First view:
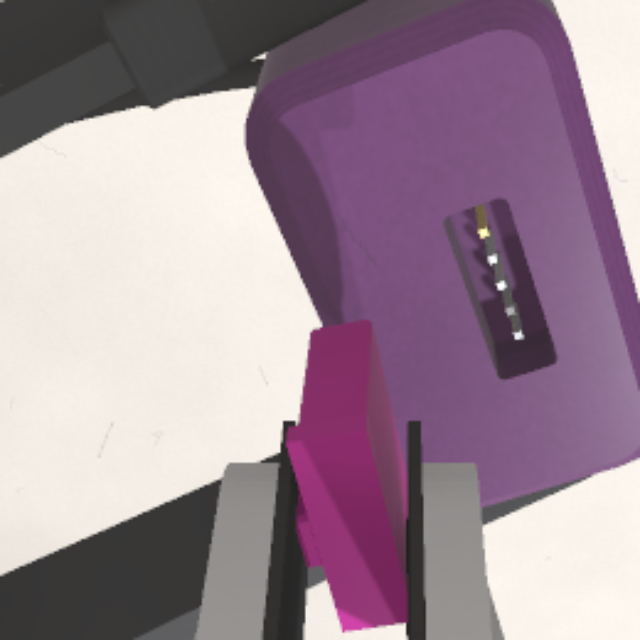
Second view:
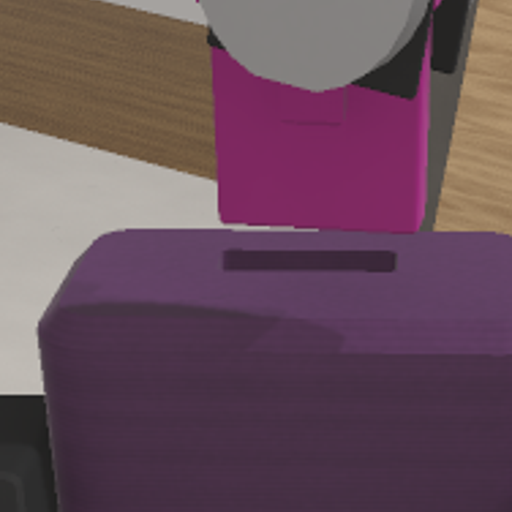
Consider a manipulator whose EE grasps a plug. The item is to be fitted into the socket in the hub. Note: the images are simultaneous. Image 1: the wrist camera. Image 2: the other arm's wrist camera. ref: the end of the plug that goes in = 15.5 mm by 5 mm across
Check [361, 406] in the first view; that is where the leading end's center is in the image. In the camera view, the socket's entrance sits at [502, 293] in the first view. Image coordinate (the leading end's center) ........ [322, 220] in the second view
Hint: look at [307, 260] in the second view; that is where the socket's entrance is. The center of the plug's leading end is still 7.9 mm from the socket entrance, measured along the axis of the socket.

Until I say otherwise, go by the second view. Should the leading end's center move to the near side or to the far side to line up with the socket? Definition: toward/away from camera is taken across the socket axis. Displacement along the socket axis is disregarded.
Far side
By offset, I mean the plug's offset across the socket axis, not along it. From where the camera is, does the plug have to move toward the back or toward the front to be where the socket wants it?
back
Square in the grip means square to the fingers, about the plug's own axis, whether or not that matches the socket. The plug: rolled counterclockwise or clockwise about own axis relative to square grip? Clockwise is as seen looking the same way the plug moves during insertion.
Counterclockwise
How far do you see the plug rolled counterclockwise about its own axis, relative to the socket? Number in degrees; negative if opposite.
-9
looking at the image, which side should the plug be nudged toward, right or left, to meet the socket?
left
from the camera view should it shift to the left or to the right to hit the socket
to the left
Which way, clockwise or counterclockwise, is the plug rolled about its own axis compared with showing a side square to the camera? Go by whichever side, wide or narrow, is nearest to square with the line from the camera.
Clockwise
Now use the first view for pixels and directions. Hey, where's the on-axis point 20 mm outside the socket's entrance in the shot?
[522, 415]
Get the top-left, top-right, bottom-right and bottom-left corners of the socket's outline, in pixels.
[441, 218], [506, 195], [559, 362], [499, 382]
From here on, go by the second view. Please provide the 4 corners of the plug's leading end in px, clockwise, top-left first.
[233, 205], [425, 215], [417, 236], [217, 225]
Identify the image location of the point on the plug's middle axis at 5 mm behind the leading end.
[322, 155]
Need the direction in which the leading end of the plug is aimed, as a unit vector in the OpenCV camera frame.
[0.01, 0.85, 0.53]
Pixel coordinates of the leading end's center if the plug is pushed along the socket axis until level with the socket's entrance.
[322, 316]
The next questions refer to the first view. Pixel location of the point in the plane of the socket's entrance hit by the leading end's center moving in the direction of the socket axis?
[363, 361]
